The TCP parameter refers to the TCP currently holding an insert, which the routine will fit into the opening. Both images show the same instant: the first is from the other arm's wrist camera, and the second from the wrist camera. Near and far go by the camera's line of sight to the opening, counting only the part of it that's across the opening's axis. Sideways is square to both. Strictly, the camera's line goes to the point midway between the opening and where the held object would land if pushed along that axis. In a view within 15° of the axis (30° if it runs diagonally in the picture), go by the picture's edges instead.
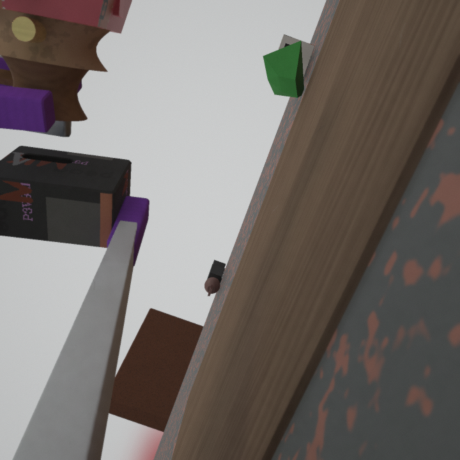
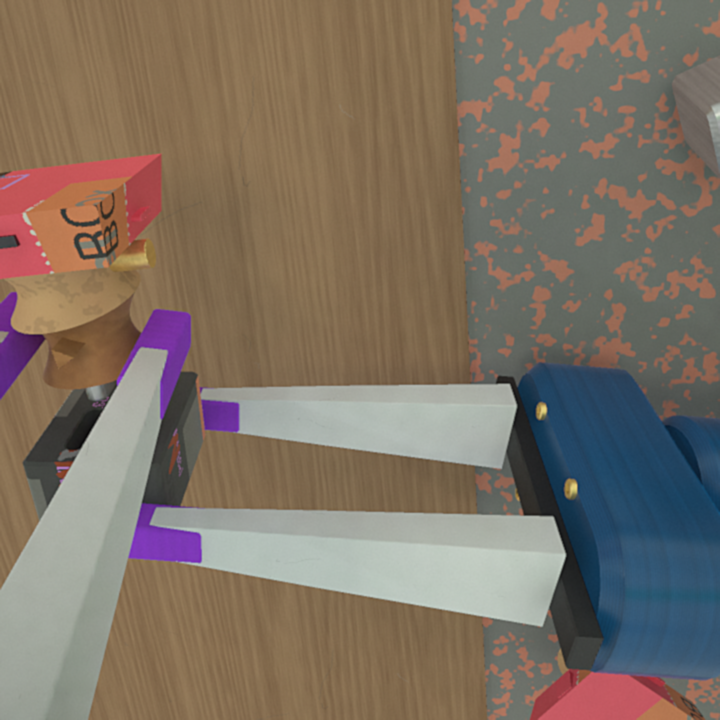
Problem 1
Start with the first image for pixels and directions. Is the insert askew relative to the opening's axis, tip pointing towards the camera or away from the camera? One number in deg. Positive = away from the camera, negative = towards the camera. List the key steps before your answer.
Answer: If it were straight, the insert would be seen about 72° from end-on
It's seen about 79° from end-on
Its tail end leans 79 - 72 = 7° away from the camera, so its tip points towards the camera
Answer: -7
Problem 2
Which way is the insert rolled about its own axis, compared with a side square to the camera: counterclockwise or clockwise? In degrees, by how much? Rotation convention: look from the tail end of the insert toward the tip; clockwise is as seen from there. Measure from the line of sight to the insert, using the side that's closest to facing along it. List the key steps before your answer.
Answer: Across its tip, its midline runs from [20, 128] to [68, 136]
Square to the camera, that would run from [18, 130] to [69, 135]
So it's rolled about 19° clockwise
Answer: 19° clockwise
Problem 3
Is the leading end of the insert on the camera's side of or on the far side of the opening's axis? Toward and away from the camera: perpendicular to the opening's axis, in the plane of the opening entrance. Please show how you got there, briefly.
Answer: The first image: tip at [44, 132], opening at [47, 158]
The second image: tip at [107, 384], opening at [85, 427]
Let g be the gap along the axis, d the offset away from the first image's camera, and s the offset to the right in the first image
s ≈ -0.6 mm
In the first image it looks 8.7 mm out along the axis: 0.94 g + 0.35 d = 8.7
In the second image it looks 7.1 mm across the axis (right is positive): -0.99 d + 0.11 s = 7.1
Solving: g = 12.0 mm, d = -7.2 mm
Answer: camera's side
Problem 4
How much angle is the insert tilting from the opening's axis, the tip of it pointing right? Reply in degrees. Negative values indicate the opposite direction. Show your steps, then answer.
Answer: Tip at [44, 132]
30 mm back along its center line: [47, 39]
If it were straight, that would be at [40, 39]
The difference has a component of 7.6 px right
At about 3.44 px/mm, that's 7.6 / 3.44 = 2.2 mm
Its tail end leans asin(2.2 / 30) = 4° that way, so its tip points left
Answer: -4
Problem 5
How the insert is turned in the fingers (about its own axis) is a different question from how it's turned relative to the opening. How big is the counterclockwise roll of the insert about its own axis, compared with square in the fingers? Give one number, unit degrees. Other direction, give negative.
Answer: -2
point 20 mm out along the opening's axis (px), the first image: [45, 104]
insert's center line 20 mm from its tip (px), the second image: [83, 310]
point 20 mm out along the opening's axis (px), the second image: [70, 359]
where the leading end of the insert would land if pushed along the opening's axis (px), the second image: [115, 424]
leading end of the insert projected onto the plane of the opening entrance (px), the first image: [46, 165]
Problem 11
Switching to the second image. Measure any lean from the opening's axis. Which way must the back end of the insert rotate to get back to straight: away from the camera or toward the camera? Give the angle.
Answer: Toward the camera, 5°
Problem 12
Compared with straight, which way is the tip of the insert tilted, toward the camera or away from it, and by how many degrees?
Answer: Toward the camera, 5°
